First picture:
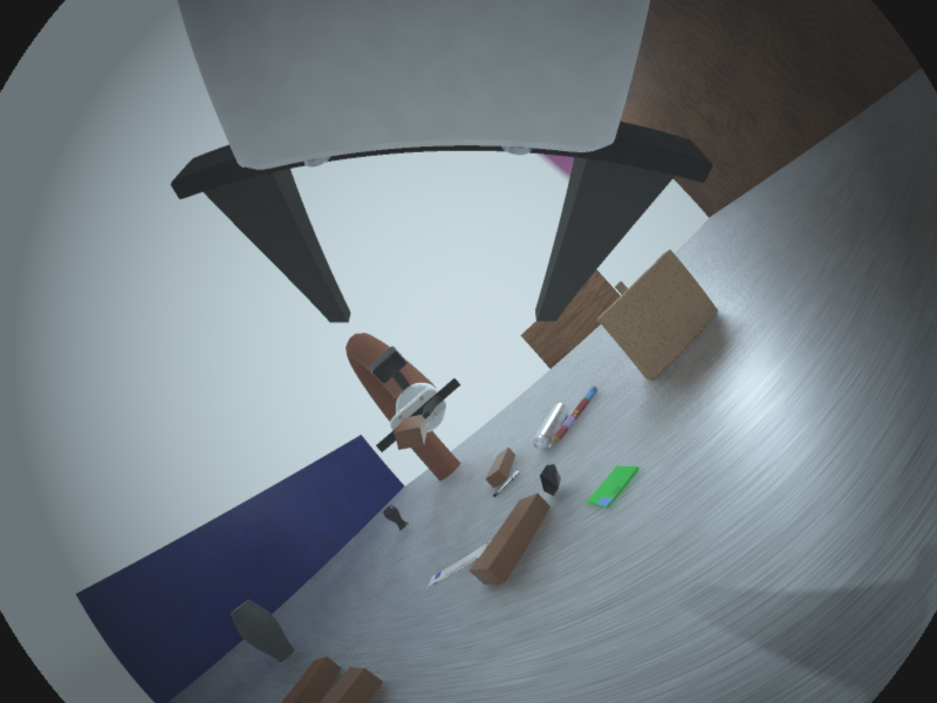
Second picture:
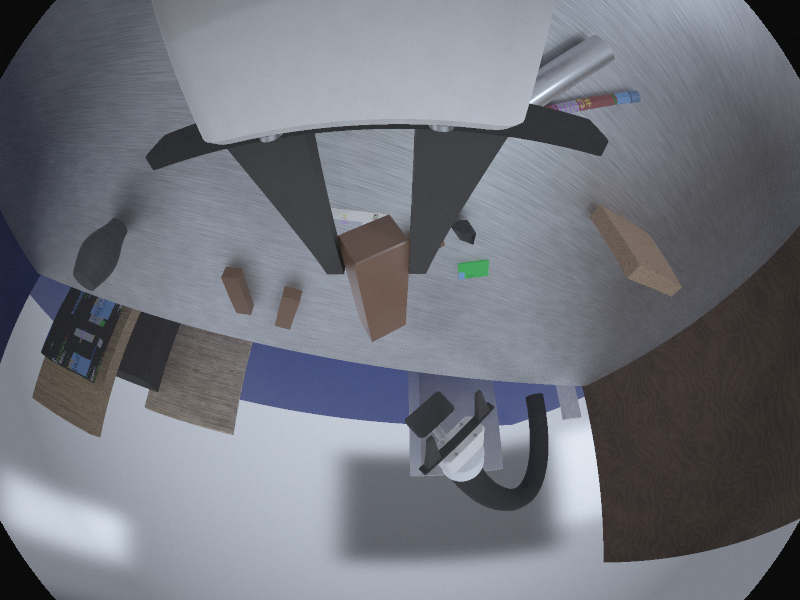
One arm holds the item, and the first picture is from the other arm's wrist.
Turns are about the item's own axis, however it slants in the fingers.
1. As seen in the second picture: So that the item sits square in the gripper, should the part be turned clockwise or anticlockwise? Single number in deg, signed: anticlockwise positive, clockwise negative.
-29
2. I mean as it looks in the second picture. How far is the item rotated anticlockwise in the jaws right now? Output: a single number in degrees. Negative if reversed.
29
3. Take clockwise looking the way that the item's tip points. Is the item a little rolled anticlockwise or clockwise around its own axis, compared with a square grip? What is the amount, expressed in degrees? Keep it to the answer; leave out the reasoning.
anticlockwise, 29°
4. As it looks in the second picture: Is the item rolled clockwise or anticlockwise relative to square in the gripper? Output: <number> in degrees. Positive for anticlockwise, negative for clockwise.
29
